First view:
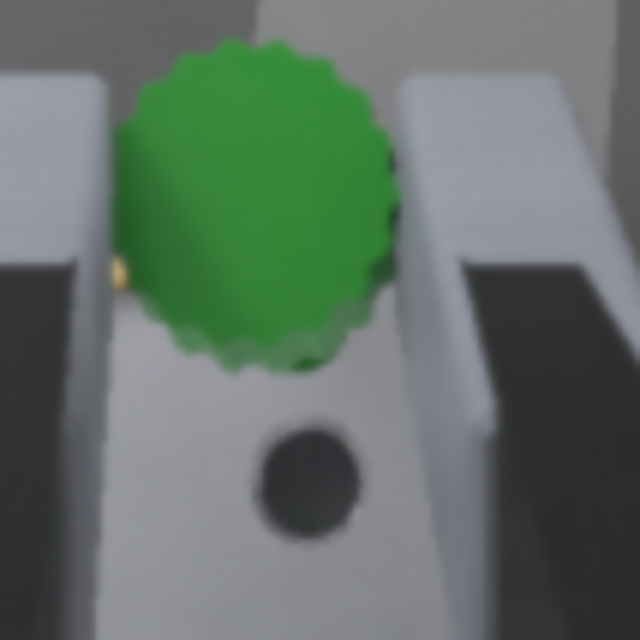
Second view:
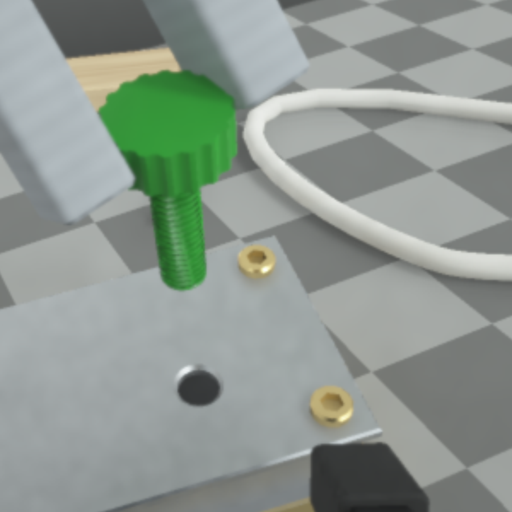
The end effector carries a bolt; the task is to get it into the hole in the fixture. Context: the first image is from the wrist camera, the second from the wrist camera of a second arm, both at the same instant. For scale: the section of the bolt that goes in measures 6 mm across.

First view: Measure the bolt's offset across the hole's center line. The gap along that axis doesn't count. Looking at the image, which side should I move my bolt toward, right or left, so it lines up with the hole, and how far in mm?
Left, 2.8 mm
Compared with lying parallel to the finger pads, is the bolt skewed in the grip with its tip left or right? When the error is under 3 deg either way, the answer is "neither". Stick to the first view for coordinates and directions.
Right
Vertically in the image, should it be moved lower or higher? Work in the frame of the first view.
Lower
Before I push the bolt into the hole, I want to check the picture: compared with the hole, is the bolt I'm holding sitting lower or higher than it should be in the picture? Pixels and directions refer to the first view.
higher
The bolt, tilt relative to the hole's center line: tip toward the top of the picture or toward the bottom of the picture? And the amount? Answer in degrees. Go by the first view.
1.5 deg up
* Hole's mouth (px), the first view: [308, 479]
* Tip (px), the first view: [297, 318]
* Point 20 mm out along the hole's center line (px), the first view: [270, 402]
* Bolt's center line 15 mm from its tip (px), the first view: [271, 247]
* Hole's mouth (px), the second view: [198, 385]
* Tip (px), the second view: [183, 273]
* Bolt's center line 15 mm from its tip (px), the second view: [174, 186]
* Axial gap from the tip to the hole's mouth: 29.6 mm
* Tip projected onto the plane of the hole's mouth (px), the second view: [191, 403]
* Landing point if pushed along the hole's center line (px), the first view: [351, 444]
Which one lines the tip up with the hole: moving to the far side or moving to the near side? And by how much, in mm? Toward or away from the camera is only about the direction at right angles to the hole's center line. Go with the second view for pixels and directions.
3.2 mm to the far side
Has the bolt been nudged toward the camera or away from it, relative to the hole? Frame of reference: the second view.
Toward it
